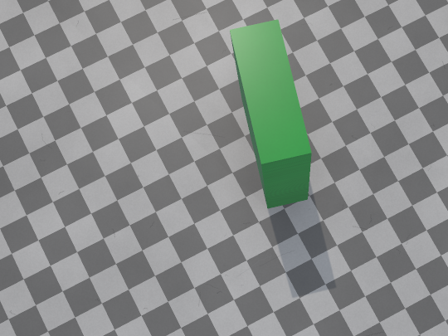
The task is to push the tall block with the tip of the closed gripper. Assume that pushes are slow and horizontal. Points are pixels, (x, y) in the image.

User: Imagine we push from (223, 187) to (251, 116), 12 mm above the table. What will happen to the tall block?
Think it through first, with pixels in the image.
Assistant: In the image, it goes mostly up.
The center of mass is at (272, 122). Projected to the push's height, it's at (273, 142).
The push's line passes left of the center of mass.
Pushing up, left of the center of mass, turns it clockwise.
Answer: It slides, and turns clockwise by about 15° (seen from above).
